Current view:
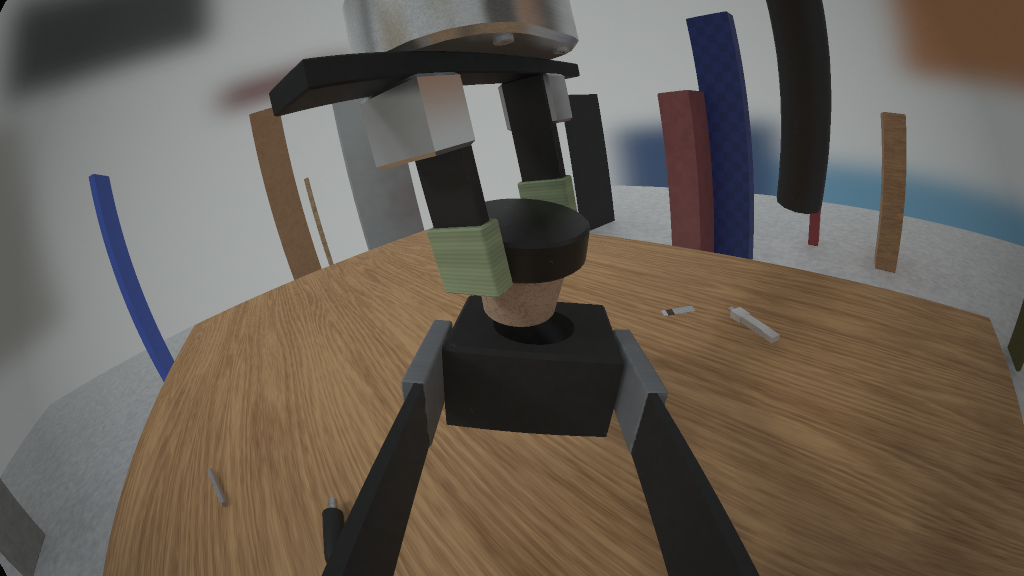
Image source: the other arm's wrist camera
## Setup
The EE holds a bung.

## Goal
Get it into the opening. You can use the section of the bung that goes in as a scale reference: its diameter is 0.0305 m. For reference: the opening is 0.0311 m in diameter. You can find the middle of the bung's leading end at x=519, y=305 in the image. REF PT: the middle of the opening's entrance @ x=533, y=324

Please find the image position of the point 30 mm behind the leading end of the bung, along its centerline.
x=522, y=227
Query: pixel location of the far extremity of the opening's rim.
x=534, y=307
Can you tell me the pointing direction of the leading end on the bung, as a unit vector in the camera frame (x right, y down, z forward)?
[-0.04, 0.85, 0.52]
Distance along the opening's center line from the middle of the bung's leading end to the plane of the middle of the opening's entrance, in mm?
9.1 mm
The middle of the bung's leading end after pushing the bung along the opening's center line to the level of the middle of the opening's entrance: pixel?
x=517, y=327
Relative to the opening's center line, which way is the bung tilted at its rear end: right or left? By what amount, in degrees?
0°
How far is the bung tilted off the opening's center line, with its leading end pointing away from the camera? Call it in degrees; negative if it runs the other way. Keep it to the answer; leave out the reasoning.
10
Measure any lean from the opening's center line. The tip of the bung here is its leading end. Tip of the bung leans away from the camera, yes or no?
Yes
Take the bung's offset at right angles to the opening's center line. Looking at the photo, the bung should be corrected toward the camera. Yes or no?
No
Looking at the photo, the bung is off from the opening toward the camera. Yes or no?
Yes
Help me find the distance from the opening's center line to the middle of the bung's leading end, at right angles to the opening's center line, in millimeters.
6.8 mm
